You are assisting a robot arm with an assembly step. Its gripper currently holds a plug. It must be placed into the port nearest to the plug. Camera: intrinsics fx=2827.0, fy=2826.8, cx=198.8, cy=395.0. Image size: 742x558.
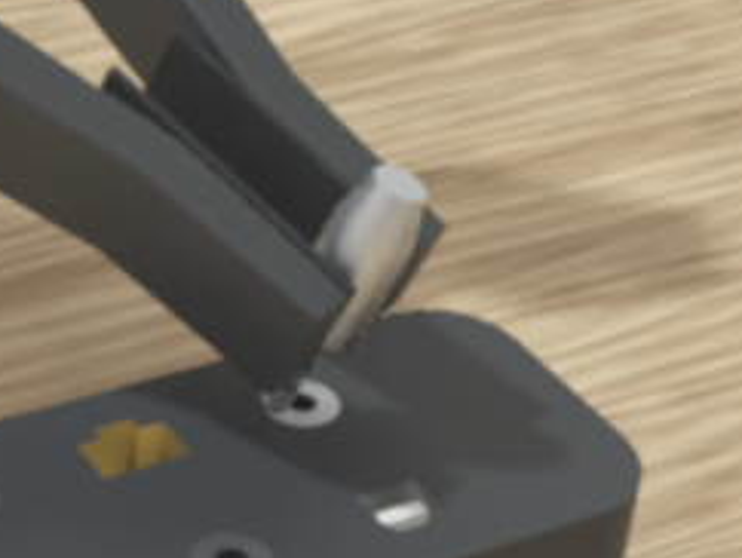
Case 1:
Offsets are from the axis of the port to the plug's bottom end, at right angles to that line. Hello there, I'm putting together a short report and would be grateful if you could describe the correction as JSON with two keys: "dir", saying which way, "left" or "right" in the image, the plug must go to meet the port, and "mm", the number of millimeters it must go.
{"dir": "right", "mm": 3.5}
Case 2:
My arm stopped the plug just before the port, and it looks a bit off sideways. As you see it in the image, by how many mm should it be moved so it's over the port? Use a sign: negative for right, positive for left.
-3.5 mm
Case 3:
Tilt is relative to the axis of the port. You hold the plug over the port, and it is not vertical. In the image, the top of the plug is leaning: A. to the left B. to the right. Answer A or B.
B
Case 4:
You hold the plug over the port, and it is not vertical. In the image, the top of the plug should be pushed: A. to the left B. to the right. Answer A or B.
A
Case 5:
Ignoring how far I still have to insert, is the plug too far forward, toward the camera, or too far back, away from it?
It's too far forward.
